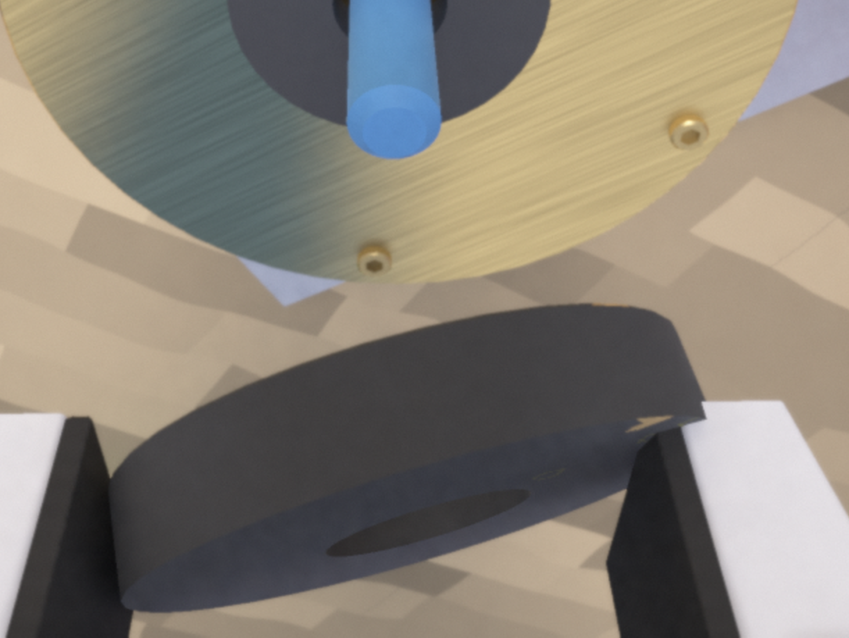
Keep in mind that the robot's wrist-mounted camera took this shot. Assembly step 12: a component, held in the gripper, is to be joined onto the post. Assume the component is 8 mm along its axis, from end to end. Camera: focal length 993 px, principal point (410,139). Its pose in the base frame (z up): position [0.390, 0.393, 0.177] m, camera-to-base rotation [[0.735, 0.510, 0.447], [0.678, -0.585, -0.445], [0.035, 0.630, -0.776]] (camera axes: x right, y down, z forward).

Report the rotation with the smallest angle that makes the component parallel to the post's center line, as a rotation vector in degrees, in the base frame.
[-6, -24, 0]

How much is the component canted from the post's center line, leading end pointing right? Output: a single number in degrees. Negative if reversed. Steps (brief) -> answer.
Leading end at (403,422)
10 mm back along its center line: (435,544)
If it were straight, that would be at (406,532)
The difference has a component of 28.4 px right
At about 12.65 px/mm, that's 28.4 / 12.65 = 2.2 mm
Its tail end leans asin(2.2 / 10) = 13° that way, so its leading end points left
Answer: -13

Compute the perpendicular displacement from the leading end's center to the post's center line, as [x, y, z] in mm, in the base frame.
[4.3, -4.3, 0.0]

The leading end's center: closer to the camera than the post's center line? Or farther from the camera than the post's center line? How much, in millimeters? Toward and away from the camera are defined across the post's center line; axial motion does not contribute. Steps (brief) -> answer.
Leading end at (403,422), post at (394,132)
Gap along the axis ≈ 47.1 mm
Pushed straight on, it lands at (392,94)
Its miss has a component of 38.6 px closer to the camera
Scale that way ≈ 6.39 px/mm
Offset = 38.6 / 6.39 = 6.0 mm
Answer: 6.0 mm closer

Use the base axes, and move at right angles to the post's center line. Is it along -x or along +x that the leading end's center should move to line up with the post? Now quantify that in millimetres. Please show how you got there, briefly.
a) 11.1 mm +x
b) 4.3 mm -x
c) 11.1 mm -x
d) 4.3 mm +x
Move right ≈ 0.2 mm, along [0.72, 0.69, 0.00]
Move farther from the camera ≈ 6.0 mm, along [0.69, -0.72, 0.00]
x: 0.2 × 0.72 + 6.0 × 0.69 = 4.3 mm
Answer: d

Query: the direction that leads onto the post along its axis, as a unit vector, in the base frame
[0.00, 0.00, -1.00]

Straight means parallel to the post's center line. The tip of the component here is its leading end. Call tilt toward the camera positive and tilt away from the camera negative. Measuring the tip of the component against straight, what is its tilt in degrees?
+22°

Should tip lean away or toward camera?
away

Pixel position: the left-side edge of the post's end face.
(362,133)

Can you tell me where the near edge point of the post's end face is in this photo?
(393,107)

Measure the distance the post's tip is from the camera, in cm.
12.5 cm

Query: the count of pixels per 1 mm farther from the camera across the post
6.2

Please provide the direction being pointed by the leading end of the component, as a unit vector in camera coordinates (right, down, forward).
[-0.26, -0.84, 0.47]

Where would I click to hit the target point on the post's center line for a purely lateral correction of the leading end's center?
(406,463)
